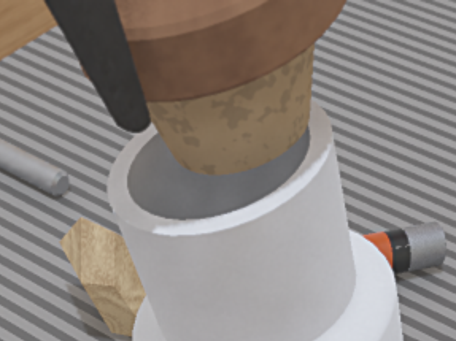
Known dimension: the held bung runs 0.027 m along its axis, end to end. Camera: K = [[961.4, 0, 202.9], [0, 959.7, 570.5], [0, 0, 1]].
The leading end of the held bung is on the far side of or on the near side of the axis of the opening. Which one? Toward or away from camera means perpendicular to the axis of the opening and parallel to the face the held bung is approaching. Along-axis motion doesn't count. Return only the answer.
Far side
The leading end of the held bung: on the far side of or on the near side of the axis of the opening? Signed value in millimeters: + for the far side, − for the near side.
5.1
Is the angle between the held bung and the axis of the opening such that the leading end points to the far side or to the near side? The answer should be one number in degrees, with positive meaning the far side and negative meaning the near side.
0
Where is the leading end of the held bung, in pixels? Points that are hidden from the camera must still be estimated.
[239, 129]
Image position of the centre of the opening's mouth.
[216, 157]
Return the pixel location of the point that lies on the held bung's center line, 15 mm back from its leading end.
[216, 36]
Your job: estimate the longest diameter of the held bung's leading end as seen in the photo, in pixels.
143 px
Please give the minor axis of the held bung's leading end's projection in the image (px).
79 px
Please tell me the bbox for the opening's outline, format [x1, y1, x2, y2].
[127, 99, 309, 219]
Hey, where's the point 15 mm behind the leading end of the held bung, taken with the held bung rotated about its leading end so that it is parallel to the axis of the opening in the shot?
[216, 36]
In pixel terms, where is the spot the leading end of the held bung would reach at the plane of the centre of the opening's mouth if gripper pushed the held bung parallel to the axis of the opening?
[239, 130]
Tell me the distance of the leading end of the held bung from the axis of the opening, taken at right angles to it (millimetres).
6.9 mm
